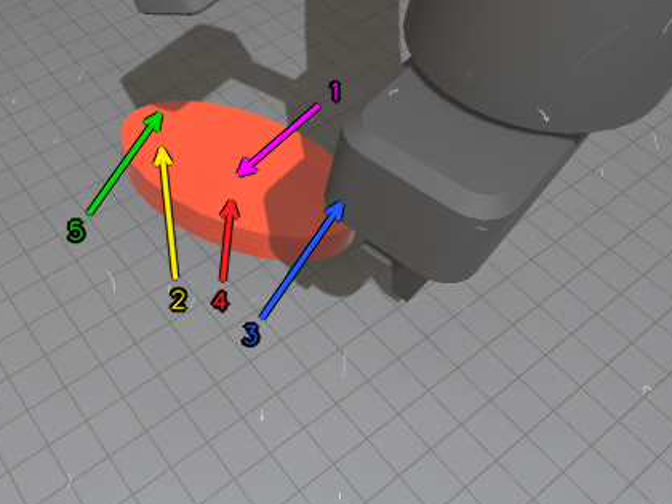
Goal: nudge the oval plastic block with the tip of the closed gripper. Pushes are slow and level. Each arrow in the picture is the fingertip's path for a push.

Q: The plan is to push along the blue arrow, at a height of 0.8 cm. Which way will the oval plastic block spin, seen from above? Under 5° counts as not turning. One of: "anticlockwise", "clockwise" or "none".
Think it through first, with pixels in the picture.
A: The push goes from (262, 316) to (340, 204).
In the picture, it goes mostly up.
The center of mass is at (235, 176).
The push's line passes right of the center of mass.
Pushing up, right of the center of mass, turns it counterclockwise.
Answer: anticlockwise
